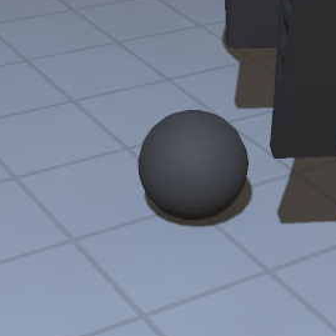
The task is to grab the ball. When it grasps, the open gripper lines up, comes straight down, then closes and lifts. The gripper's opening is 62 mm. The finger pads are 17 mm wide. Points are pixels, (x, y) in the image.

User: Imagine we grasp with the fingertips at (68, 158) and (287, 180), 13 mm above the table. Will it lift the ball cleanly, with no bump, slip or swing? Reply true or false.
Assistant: true
